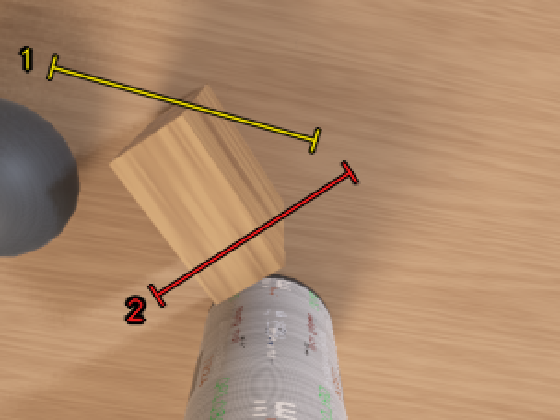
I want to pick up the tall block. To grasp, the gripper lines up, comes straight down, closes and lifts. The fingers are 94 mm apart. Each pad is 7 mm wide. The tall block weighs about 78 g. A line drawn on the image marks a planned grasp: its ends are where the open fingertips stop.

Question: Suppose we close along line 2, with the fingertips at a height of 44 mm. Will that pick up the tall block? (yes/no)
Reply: yes
